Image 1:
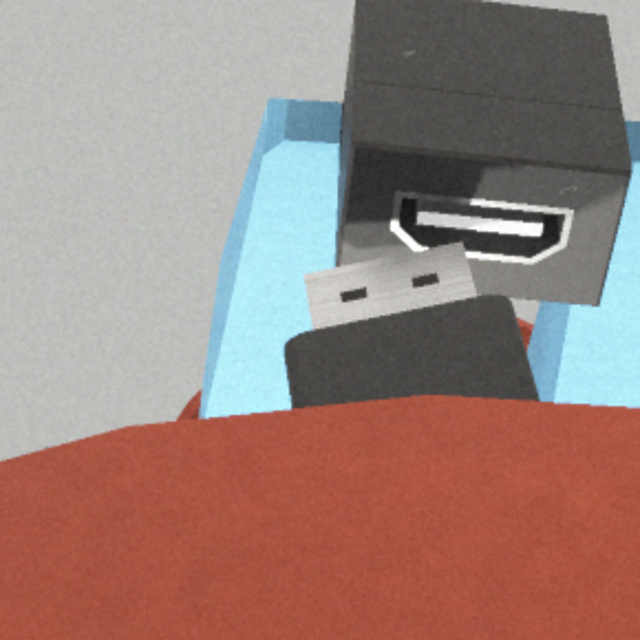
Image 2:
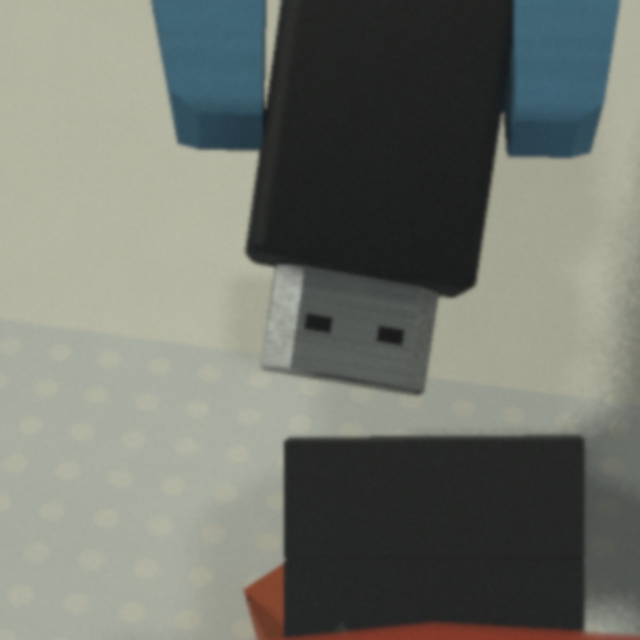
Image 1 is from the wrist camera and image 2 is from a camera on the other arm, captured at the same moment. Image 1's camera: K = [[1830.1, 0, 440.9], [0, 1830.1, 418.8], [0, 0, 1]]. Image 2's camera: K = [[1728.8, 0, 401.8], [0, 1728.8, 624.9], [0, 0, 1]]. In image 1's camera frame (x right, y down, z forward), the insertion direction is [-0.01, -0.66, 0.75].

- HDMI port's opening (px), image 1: (480, 229)
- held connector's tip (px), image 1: (386, 275)
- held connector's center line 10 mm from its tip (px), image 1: (403, 352)
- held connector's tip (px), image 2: (343, 381)
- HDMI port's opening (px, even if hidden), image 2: (439, 444)
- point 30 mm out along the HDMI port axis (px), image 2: (440, 94)
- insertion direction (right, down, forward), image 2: [0.00, 1.00, 0.01]
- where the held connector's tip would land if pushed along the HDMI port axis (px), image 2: (343, 442)
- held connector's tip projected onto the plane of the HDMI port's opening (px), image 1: (386, 240)
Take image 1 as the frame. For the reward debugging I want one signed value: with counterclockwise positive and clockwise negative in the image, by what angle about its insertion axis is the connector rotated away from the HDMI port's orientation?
15°
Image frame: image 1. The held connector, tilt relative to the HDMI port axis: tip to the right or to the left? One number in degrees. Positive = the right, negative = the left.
-8
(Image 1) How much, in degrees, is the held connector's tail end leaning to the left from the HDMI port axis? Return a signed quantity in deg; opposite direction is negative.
-8
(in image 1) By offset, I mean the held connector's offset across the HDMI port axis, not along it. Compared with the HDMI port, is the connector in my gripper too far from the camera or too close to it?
It's too far from the camera.
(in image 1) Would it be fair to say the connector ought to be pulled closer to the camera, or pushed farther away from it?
pulled
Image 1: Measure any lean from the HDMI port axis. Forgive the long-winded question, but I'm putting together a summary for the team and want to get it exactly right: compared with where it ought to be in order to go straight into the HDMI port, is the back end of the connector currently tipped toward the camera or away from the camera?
Away
